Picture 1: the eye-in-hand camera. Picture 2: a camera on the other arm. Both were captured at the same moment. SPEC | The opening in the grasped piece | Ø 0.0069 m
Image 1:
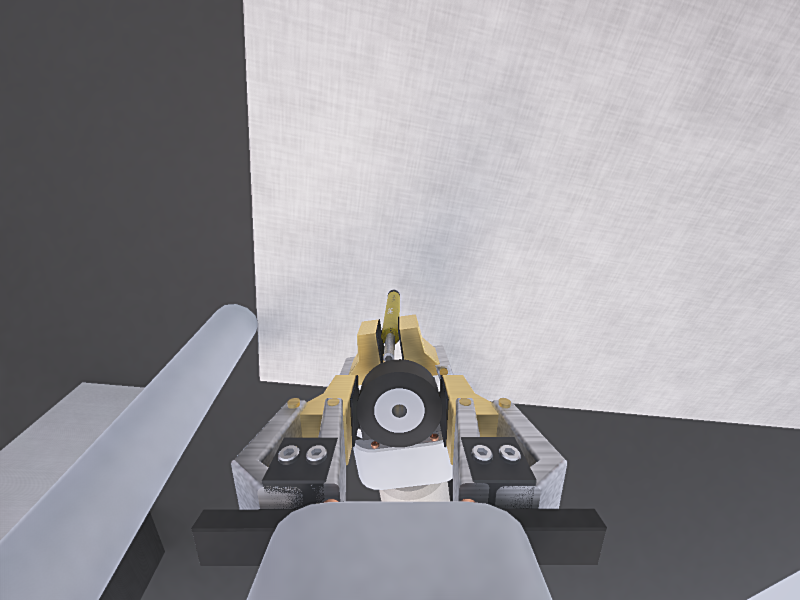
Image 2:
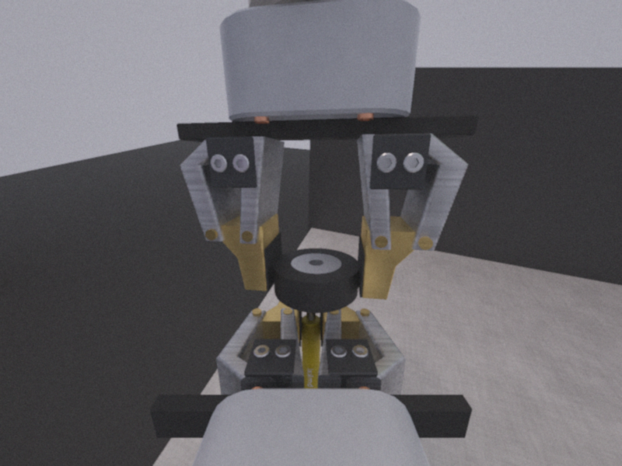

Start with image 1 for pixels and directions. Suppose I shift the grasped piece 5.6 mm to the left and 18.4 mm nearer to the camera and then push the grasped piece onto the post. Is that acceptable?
Yes. It's already straight, so go ahead.
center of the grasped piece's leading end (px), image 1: (399, 394)
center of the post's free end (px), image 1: (388, 358)
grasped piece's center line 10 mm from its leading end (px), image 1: (399, 406)
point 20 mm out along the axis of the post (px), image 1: (387, 379)
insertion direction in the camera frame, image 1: [0.00, -0.23, 0.97]
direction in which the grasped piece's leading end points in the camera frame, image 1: [-0.01, -0.24, 0.97]
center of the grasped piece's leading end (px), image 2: (316, 289)
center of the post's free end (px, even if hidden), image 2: (310, 272)
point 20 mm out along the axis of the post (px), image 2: (310, 237)
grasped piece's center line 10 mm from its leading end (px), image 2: (316, 269)
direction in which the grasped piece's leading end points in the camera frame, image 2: [0.00, 0.96, 0.28]
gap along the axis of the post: 0.4 mm
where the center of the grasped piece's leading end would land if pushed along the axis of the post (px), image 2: (316, 289)
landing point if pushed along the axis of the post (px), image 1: (399, 394)
